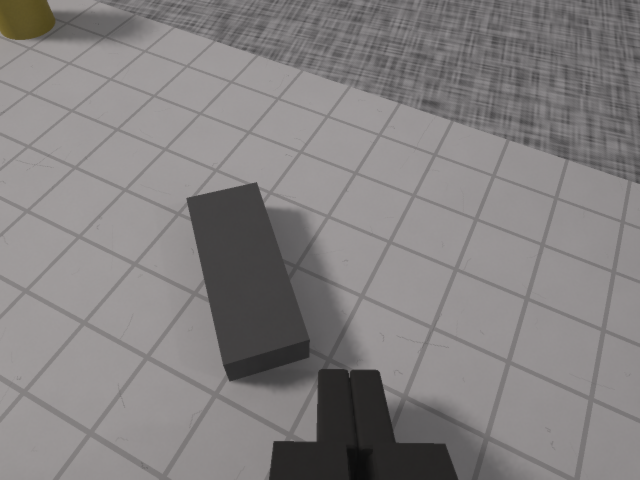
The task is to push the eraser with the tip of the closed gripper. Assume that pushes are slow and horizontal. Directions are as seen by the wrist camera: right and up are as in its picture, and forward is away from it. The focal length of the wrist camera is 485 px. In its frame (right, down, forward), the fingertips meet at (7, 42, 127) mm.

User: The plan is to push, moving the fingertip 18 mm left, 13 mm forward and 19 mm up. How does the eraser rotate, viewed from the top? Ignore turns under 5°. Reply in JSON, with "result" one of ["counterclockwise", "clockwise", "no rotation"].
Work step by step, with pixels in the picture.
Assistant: The push goes from (347, 402) to (282, 320).
In the picture, it goes mostly up.
The center of mass is at (244, 273).
The push's line passes through the center of mass.
Pushing up, through the center of mass, slides it with almost no turn.
Answer: {"result": "no rotation"}

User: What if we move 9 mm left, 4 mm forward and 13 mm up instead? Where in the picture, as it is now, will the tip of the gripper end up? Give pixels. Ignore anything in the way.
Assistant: (314, 347)

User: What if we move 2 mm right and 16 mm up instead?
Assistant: (356, 339)

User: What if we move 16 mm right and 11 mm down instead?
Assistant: (407, 443)

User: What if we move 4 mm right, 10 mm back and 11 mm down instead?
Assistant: (368, 462)
